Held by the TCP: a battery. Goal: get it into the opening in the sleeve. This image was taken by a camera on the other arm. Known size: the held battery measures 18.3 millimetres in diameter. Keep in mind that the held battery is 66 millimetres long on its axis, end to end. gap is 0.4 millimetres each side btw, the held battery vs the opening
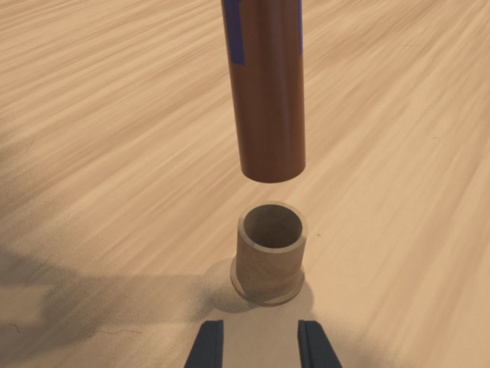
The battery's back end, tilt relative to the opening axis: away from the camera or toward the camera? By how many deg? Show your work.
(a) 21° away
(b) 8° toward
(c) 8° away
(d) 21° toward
If it were straight, the battery would be seen about 50° from end-on
It's seen about 58° from end-on
Its back end leans 58 - 50 = 8° away from the camera, so its tip points toward the camera
=> c
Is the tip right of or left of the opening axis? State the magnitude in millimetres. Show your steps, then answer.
Tip at [273, 165], opening at [272, 225]
Gap along the axis ≈ 25.8 mm
Pushed straight in, it lands at [266, 227]
Its miss has a component of 6.1 px left
Scale that way ≈ 3.13 px/mm
Offset = 6.1 / 3.13 = 1.9 mm
=> 1.9 mm left
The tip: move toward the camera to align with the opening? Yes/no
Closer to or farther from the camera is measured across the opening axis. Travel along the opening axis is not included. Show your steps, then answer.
Tip at [273, 165], opening at [272, 225]
Gap along the axis ≈ 25.8 mm
Pushed straight in, it lands at [266, 227]
Its miss has a component of 2.9 px toward the camera
Scale that way ≈ 2.32 px/mm
Offset = 2.9 / 2.32 = 1.2 mm
=> no
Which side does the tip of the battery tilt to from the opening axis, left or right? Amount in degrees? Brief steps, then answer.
Tip at [273, 165]
30 mm back along its center line: [265, 62]
If it were straight, that would be at [283, 69]
The difference has a component of 19.0 px left
At about 4.16 px/mm, that's 19.0 / 4.16 = 4.6 mm
Its back end leans asin(4.6 / 30) = 9° that way, so its tip points right
=> 9° right
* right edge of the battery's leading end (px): [305, 165]
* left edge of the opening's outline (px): [243, 221]
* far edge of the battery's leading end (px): [275, 149]
